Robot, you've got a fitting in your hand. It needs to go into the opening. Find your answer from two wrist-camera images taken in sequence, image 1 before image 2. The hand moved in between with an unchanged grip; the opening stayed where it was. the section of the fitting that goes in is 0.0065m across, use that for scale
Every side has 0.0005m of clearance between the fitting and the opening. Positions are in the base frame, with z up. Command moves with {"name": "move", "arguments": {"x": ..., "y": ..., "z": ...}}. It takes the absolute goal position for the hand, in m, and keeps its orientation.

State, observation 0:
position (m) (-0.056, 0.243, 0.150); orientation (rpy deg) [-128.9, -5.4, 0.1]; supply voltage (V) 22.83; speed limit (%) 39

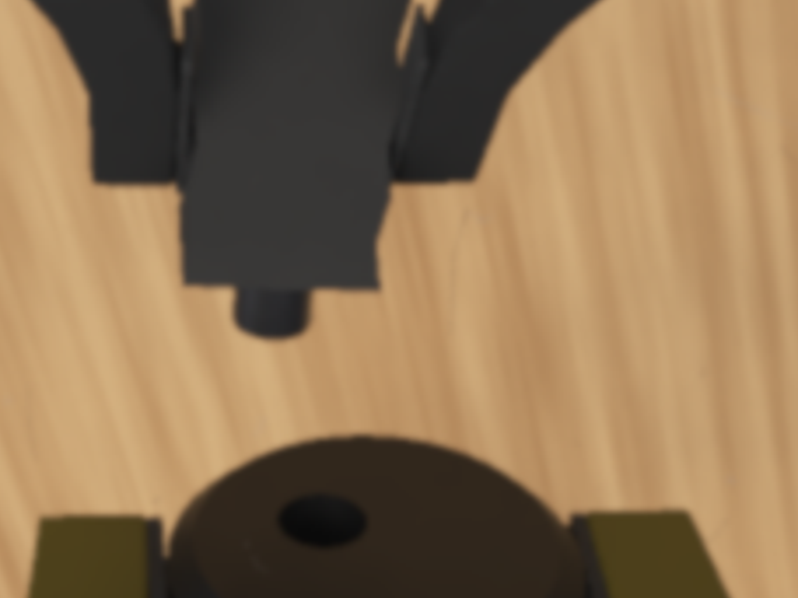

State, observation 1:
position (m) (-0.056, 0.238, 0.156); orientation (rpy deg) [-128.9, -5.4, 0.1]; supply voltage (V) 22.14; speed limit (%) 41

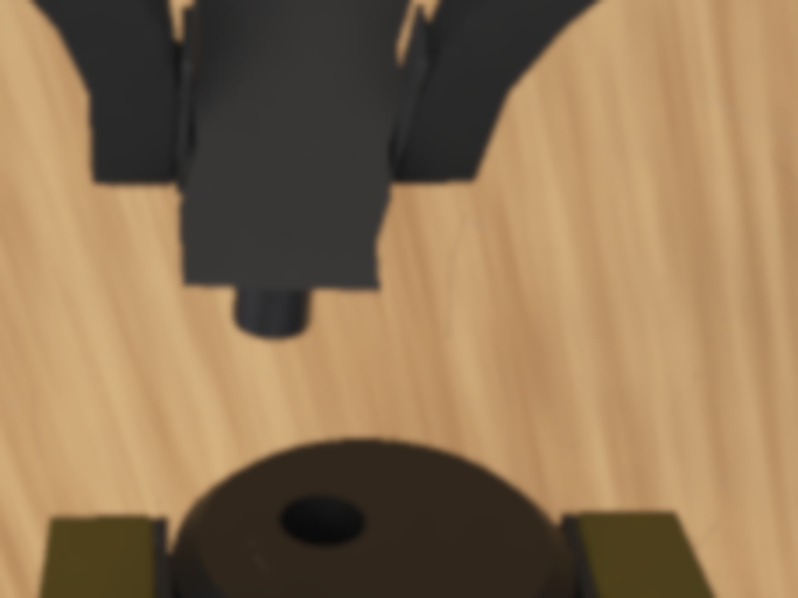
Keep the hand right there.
{"name": "move", "arguments": {"x": -0.056, "y": 0.238, "z": 0.156}}
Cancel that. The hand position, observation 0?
(-0.056, 0.243, 0.150)
